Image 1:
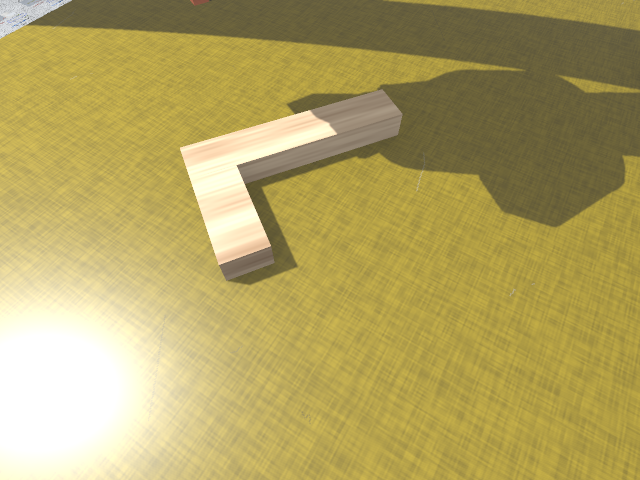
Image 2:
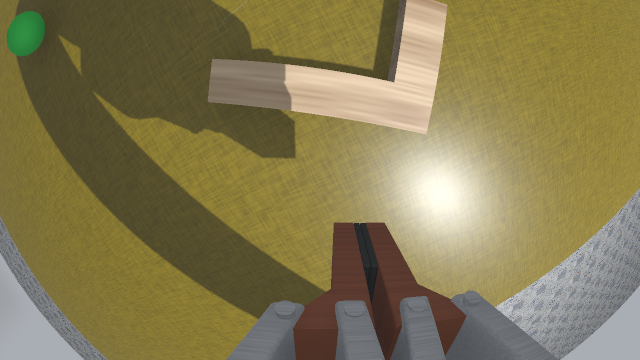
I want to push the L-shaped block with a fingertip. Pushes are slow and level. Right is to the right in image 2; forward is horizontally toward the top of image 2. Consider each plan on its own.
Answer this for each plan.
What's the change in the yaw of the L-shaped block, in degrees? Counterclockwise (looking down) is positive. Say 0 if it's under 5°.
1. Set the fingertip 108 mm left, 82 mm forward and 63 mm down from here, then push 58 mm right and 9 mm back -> 0
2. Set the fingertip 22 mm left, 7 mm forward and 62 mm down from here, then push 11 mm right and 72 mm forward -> -22
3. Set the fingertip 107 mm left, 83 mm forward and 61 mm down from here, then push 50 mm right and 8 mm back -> 0
